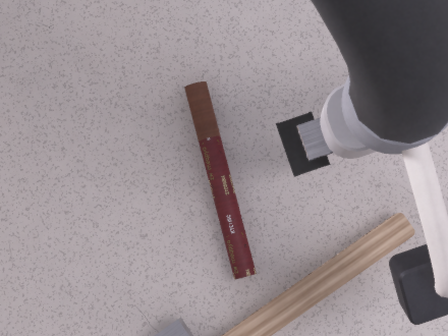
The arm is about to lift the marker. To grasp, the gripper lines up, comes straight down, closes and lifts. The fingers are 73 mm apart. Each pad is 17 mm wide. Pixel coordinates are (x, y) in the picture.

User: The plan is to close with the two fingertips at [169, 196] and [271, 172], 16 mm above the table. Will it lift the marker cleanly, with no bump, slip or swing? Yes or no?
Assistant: No
